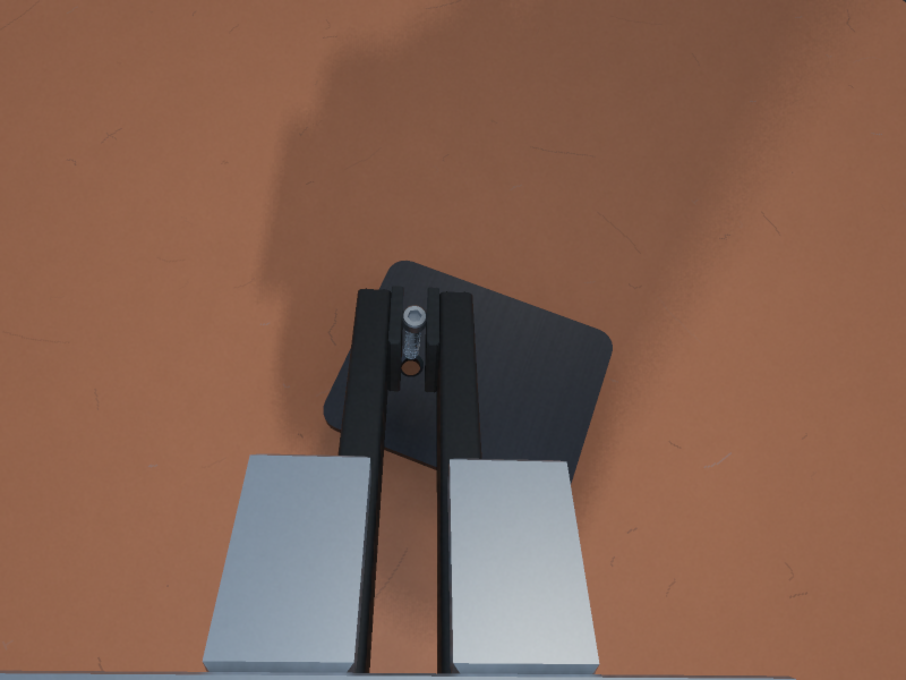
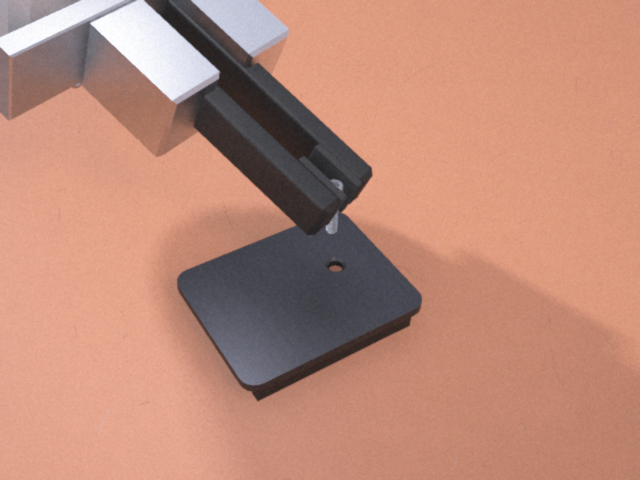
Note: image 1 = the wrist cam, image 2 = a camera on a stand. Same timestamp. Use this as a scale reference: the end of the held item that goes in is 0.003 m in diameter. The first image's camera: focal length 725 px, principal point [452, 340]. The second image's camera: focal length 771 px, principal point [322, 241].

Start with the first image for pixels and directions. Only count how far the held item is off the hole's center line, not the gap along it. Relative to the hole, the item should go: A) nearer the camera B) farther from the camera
B

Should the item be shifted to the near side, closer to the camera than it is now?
No

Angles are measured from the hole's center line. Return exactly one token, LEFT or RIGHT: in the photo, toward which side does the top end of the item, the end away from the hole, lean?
RIGHT

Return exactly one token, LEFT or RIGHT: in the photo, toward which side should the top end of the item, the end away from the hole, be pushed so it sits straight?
LEFT

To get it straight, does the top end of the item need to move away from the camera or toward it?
Toward

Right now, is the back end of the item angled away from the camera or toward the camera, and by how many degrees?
Away from the camera, 2 degrees

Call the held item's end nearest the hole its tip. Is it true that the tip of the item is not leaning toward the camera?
No
